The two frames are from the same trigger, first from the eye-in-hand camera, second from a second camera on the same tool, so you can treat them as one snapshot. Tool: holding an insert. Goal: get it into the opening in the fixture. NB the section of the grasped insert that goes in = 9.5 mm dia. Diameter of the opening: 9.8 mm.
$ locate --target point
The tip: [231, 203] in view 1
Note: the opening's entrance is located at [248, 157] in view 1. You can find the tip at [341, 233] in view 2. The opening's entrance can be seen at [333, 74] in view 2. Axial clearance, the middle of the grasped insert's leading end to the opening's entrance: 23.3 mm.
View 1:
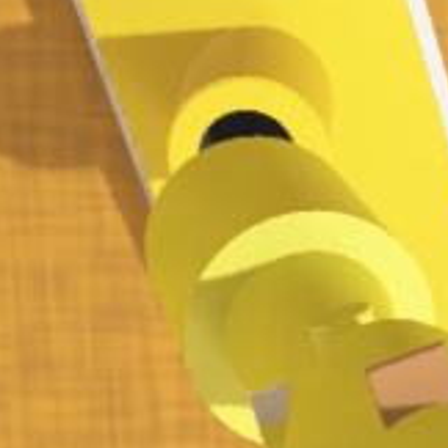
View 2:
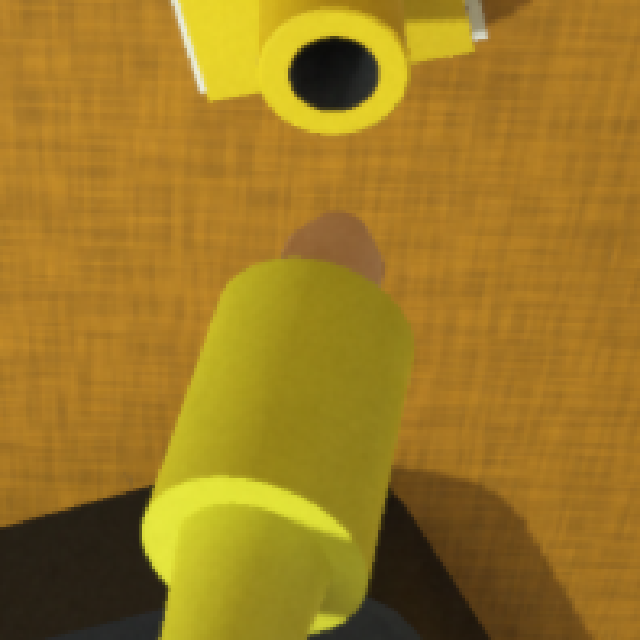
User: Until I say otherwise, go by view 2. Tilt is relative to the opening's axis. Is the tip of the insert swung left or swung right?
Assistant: It's swung right.
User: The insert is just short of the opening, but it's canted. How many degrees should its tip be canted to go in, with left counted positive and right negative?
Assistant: +12°
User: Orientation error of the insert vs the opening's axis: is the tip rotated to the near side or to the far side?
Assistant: near side
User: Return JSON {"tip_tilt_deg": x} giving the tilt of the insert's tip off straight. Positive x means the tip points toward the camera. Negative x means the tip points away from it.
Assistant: {"tip_tilt_deg": 2}
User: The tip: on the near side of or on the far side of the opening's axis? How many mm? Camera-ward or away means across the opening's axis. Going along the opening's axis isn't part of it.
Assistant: far side, 3 mm
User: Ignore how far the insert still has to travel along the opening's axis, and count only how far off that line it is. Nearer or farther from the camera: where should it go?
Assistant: nearer
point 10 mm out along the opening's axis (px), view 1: [242, 186]
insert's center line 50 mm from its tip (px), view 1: [347, 389]
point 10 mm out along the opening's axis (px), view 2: [336, 129]
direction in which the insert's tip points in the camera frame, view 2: [0.27, -0.53, 0.81]
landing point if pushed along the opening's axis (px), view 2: [333, 94]
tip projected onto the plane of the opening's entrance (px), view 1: [245, 132]
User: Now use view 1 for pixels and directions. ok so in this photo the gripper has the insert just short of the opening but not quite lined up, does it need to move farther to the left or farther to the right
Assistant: farther to the right
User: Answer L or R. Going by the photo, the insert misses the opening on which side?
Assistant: L
